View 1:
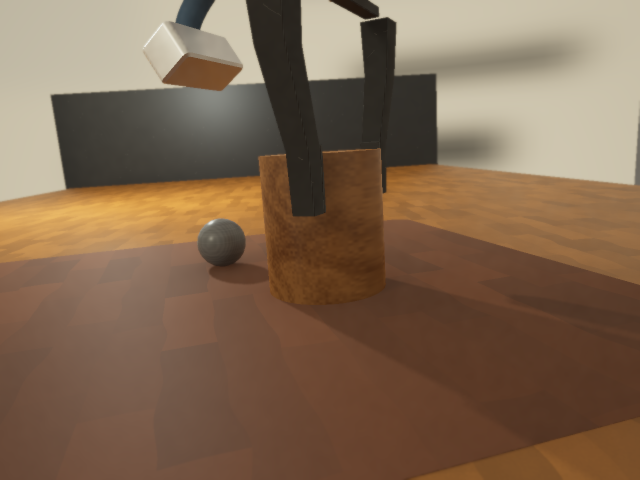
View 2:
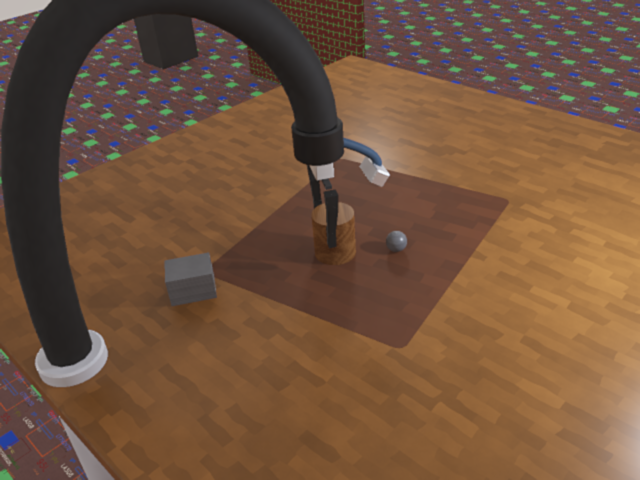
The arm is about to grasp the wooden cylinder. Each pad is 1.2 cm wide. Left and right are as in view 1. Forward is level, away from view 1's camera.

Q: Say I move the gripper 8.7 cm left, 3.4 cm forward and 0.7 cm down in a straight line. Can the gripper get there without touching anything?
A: Yes
